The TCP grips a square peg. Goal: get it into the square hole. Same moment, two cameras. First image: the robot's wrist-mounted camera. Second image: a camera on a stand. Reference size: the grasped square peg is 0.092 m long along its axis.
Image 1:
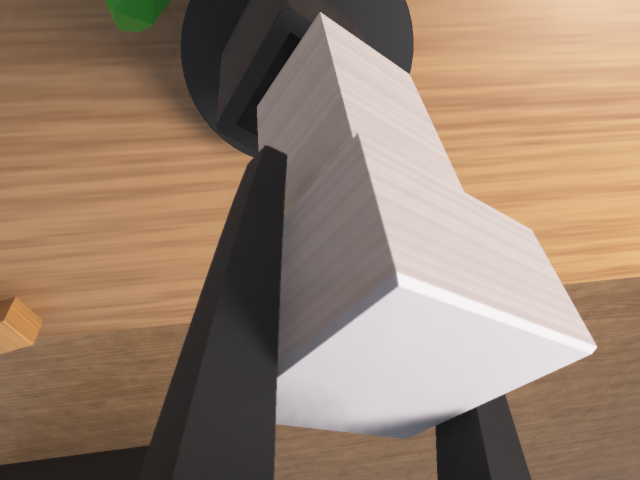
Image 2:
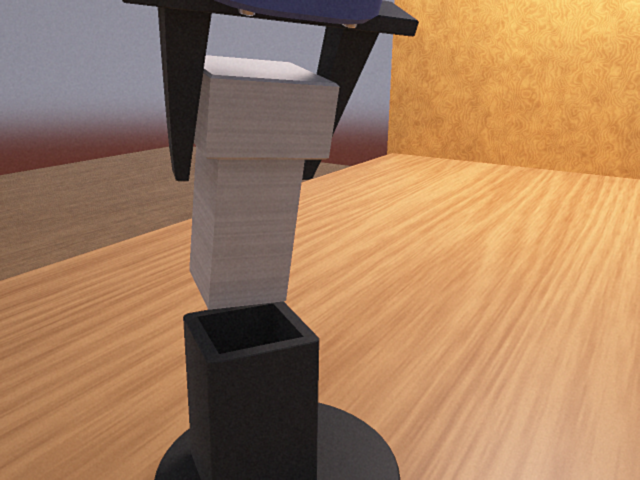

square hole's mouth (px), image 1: (306, 107)
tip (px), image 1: (332, 90)
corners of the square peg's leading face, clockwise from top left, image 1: (319, 11), (409, 74), (342, 151), (256, 106)
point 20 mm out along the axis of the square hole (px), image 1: (314, 135)
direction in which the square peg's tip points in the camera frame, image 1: [-0.11, -0.76, 0.64]
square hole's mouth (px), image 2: (248, 326)
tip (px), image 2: (236, 285)
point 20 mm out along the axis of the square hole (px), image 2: (247, 281)
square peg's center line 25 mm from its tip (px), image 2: (241, 232)
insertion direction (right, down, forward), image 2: [-0.01, 0.96, 0.29]
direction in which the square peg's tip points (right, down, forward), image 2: [-0.14, 0.92, 0.38]
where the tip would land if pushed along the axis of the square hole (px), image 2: (237, 314)
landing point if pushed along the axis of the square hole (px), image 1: (325, 73)
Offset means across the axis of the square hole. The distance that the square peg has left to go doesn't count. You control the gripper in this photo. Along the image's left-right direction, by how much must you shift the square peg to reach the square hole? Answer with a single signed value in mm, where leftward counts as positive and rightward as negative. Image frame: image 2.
-4.7 mm
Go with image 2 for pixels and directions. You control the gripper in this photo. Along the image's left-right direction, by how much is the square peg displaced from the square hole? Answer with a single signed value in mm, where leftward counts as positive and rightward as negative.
+4.7 mm
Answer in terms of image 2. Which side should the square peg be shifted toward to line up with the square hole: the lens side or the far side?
the lens side
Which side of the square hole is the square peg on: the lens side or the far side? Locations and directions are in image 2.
the far side
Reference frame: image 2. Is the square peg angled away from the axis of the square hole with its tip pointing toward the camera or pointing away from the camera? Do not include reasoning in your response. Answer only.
away
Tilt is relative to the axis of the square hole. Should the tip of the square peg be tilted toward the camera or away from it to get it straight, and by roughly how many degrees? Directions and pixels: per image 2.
Toward the camera, 7°
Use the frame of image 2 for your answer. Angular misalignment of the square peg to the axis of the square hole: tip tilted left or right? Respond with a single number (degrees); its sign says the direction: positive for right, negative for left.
-6
